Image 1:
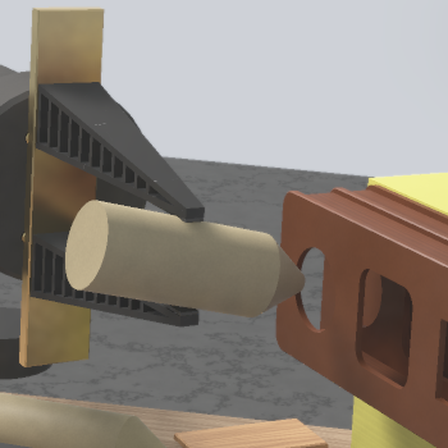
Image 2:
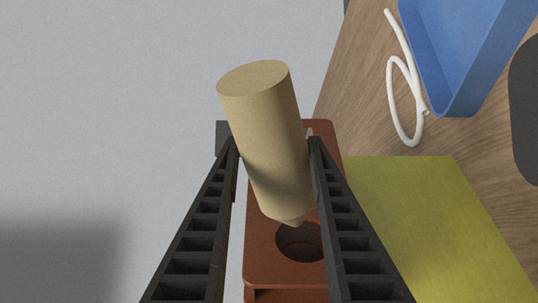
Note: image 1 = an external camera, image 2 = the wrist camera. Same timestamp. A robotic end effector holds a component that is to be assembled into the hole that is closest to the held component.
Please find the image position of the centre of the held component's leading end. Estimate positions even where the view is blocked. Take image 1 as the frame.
(299, 282)
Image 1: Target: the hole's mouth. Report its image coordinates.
(314, 289)
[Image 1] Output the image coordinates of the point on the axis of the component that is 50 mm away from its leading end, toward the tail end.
(155, 257)
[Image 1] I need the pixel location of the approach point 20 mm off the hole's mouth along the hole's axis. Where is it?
(256, 295)
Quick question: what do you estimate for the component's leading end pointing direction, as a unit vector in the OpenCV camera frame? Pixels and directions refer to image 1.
[0.78, 0.22, 0.59]
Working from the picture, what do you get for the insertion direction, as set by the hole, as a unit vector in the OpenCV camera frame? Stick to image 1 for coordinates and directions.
[0.82, -0.03, 0.57]
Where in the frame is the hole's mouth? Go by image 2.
(304, 238)
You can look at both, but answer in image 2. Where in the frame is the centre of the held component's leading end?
(296, 222)
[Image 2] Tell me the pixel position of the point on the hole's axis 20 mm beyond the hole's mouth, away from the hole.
(307, 206)
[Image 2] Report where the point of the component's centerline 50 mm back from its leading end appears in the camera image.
(268, 130)
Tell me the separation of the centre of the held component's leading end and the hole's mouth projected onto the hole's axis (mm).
7.1 mm
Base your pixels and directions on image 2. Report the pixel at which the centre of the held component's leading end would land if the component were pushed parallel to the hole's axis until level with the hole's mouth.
(295, 233)
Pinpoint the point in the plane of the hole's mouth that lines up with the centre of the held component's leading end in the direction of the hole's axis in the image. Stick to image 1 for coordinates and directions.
(320, 280)
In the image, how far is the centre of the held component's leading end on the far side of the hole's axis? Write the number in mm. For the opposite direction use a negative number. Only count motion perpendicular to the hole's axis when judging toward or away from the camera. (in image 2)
+2.8
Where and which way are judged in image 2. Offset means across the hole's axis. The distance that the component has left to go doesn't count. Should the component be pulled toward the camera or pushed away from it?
pulled
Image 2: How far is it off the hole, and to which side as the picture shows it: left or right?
4.1 mm to the left
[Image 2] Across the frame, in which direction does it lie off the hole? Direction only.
left
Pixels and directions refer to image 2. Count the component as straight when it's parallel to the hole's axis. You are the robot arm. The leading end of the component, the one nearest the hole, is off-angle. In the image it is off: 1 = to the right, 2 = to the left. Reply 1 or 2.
1
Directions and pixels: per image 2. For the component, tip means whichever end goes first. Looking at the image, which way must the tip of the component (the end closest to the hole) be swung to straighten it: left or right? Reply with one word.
left
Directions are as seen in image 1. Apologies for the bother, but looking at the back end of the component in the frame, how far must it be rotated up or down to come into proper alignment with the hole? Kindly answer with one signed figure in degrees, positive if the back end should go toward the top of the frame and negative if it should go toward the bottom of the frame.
-14°
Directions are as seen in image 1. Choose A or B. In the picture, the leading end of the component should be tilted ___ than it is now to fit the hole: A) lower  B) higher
B
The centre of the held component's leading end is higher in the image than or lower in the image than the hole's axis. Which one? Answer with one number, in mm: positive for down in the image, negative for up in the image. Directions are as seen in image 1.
-2.6
